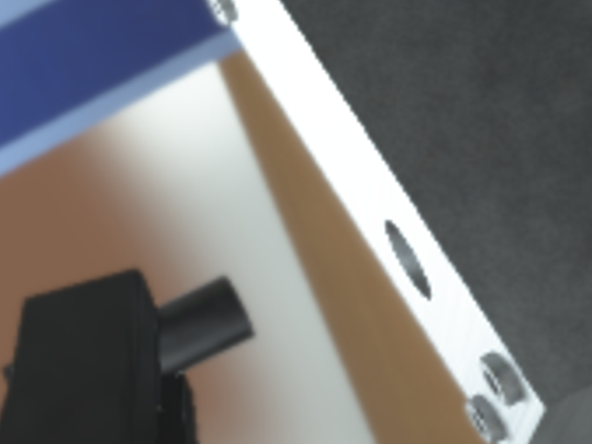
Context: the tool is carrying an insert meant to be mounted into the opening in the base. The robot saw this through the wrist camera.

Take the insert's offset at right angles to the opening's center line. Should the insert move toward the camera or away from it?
toward

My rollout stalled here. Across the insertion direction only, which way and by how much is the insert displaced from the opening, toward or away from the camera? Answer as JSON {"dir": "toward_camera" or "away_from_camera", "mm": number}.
{"dir": "away_from_camera", "mm": 5.1}

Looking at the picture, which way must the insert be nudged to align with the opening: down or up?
Down

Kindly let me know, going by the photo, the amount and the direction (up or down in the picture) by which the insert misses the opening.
Up, 4.2 mm

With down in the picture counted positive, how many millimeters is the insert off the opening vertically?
-4.2 mm
